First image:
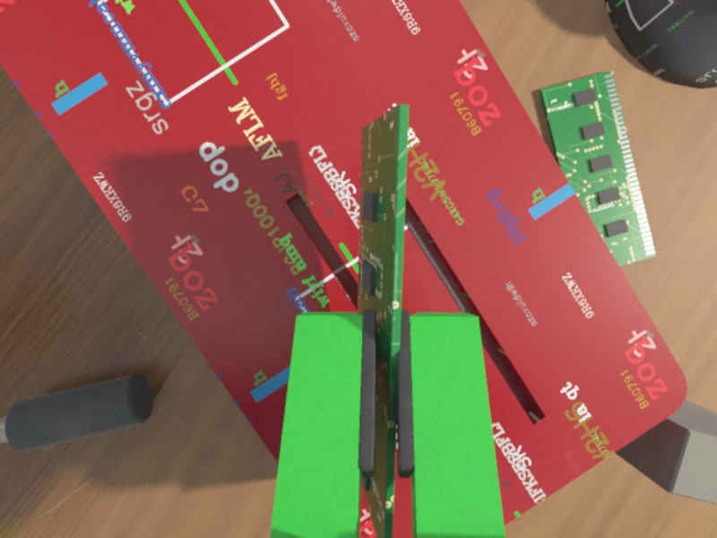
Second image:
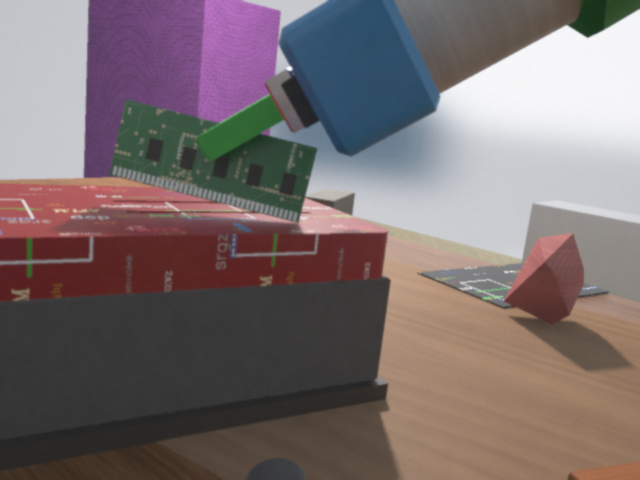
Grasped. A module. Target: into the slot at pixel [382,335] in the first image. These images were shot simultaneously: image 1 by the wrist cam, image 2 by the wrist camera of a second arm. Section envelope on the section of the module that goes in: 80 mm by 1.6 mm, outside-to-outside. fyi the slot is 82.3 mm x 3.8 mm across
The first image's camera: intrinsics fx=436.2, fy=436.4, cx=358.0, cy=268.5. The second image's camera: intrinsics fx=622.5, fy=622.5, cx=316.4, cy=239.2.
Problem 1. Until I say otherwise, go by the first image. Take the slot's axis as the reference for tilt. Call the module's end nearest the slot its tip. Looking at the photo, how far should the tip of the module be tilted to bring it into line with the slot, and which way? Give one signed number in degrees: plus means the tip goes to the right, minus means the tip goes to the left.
8°
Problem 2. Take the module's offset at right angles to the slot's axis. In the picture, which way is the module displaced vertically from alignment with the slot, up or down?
Up
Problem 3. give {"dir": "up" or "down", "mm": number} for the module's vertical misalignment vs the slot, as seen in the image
{"dir": "up", "mm": 8.3}
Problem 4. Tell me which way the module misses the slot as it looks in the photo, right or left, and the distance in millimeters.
Left, 5.8 millimeters
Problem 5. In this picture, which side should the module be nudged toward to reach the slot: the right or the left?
It should be nudged toward the right.
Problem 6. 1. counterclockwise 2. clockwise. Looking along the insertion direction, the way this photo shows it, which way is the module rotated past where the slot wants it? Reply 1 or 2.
2
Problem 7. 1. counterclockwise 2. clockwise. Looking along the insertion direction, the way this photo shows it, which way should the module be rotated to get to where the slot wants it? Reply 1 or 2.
1
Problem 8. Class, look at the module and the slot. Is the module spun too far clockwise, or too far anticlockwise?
clockwise
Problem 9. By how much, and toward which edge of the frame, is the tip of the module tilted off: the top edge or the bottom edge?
8° toward the top edge
